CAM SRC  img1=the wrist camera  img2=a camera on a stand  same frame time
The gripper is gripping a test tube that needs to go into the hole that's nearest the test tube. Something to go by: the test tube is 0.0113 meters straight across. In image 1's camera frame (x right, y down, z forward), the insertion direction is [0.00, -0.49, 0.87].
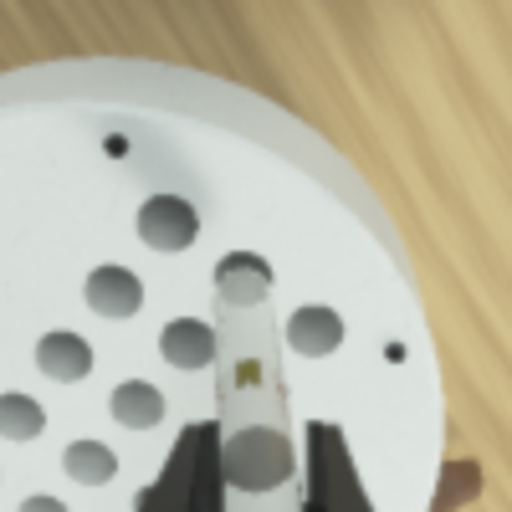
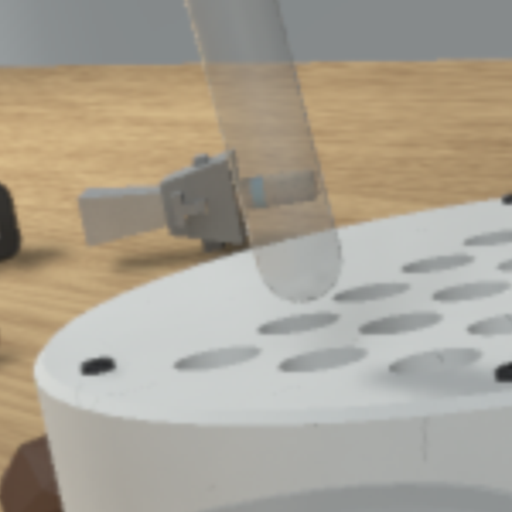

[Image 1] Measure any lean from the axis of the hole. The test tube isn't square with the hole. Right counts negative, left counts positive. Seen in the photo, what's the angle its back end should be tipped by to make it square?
4°

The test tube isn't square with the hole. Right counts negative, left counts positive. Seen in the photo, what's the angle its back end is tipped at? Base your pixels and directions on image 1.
-4°

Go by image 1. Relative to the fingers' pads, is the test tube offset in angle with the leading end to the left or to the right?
Left

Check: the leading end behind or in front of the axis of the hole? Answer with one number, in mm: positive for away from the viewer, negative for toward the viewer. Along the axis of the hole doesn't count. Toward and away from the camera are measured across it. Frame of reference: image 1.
-2.1

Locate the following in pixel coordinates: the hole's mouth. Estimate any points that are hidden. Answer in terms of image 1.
[242, 279]

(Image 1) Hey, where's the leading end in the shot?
[242, 287]

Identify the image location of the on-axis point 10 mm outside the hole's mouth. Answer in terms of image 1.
[240, 299]

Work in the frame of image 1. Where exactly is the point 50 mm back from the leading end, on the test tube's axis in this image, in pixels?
[253, 416]

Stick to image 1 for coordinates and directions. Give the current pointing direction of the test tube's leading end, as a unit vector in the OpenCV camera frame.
[-0.08, -0.49, 0.87]

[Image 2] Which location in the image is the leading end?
[310, 299]

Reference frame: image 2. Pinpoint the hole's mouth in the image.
[323, 359]

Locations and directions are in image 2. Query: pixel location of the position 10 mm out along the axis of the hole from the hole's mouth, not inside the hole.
[310, 287]

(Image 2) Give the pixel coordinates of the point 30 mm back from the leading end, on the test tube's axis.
[251, 77]

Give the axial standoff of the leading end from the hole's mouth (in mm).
8.8 mm

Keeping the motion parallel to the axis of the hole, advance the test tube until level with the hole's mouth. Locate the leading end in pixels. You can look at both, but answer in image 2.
[321, 363]

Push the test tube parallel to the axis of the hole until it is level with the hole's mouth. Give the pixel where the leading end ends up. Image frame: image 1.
[244, 269]
